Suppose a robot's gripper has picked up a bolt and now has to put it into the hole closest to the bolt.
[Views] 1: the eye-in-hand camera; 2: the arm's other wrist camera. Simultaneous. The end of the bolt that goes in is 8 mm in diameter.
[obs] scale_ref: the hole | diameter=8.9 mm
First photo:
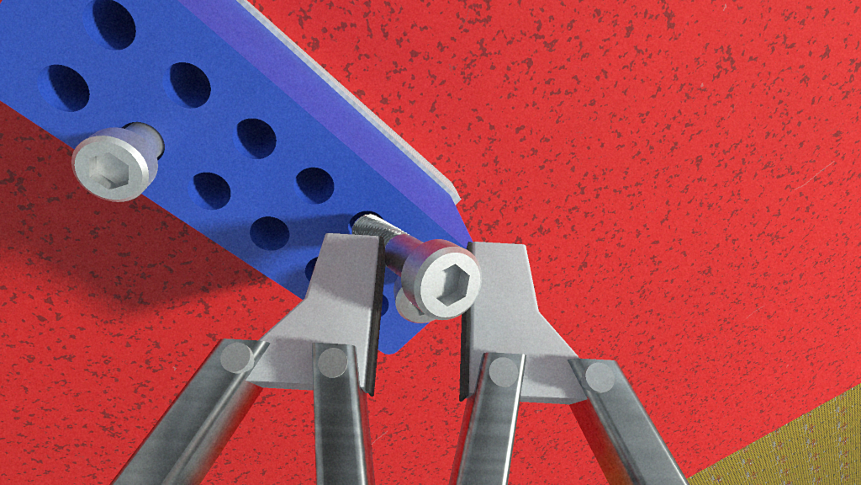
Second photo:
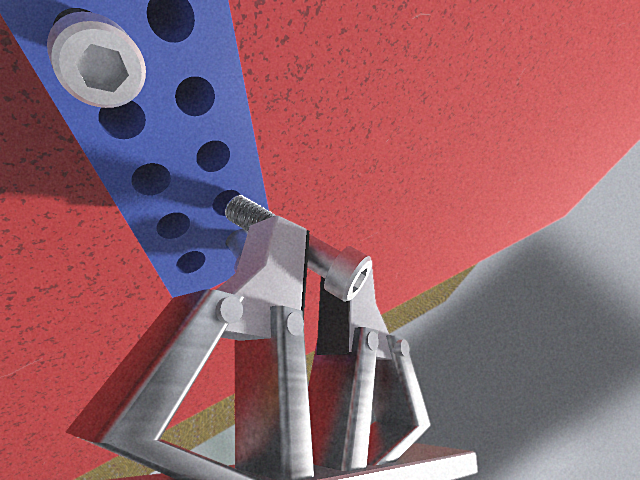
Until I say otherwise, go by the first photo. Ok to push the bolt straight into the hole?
No. Swing the bolt's rear end 18 degrees to the left and 12 degrees further from the camera, pivoting on its tip. Shift the bolt 1.0 mm further from the camera. Then slide it straight in.

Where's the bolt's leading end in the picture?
(367, 231)

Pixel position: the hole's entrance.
(367, 227)

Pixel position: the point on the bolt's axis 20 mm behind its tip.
(400, 252)

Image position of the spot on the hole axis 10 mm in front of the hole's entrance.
(369, 247)

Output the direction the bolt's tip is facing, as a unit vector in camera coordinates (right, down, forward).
[-0.43, -0.23, 0.87]

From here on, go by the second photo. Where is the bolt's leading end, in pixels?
(234, 207)

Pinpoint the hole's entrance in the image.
(227, 203)

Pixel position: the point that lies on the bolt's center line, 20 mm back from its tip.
(290, 240)

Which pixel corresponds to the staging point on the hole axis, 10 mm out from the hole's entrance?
(242, 223)

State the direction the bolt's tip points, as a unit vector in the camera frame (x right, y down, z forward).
[-0.81, -0.46, 0.37]

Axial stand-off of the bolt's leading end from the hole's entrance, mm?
3.8 mm

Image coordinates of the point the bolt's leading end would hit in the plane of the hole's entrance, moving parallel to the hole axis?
(229, 200)

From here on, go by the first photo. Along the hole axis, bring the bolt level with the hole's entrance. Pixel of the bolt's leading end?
(366, 223)
